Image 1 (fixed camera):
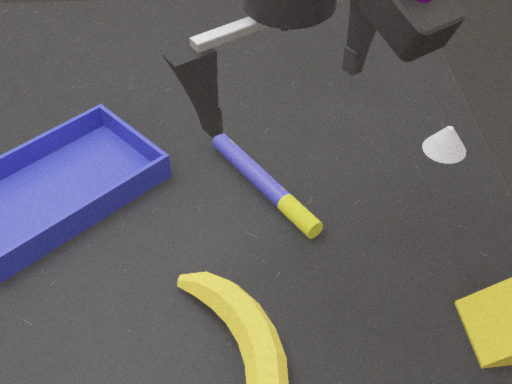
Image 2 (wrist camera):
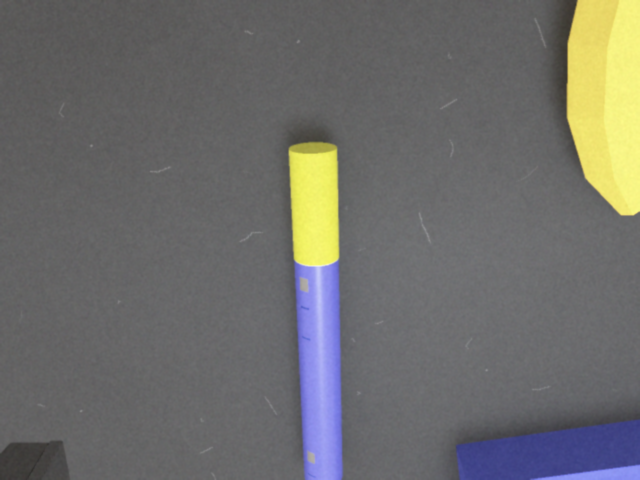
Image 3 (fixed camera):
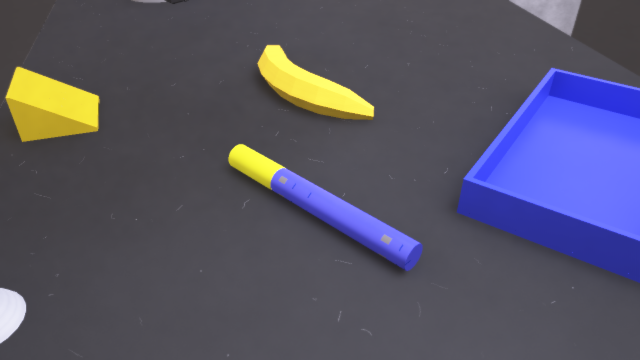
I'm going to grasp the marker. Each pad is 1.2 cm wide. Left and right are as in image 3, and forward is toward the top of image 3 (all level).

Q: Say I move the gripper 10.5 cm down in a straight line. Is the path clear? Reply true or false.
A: true
